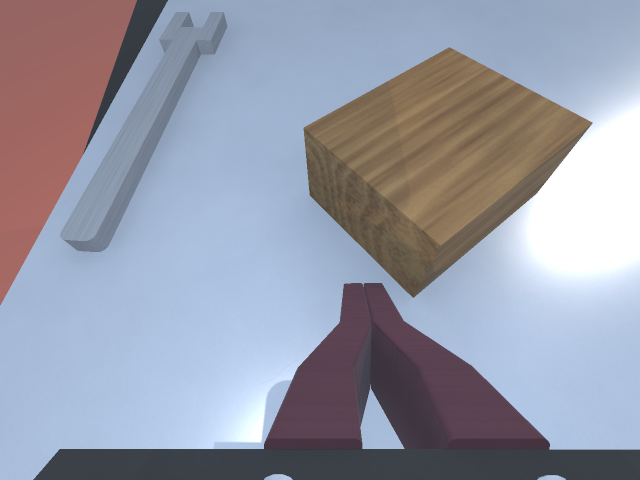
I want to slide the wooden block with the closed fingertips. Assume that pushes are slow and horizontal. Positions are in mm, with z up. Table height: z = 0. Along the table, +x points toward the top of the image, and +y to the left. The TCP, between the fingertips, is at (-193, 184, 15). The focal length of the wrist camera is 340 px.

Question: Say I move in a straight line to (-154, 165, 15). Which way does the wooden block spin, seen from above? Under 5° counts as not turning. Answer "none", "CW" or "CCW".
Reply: none

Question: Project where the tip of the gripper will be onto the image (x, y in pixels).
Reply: (407, 213)

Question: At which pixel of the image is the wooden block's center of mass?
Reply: (432, 164)

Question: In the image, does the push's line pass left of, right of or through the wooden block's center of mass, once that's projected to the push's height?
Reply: Through it
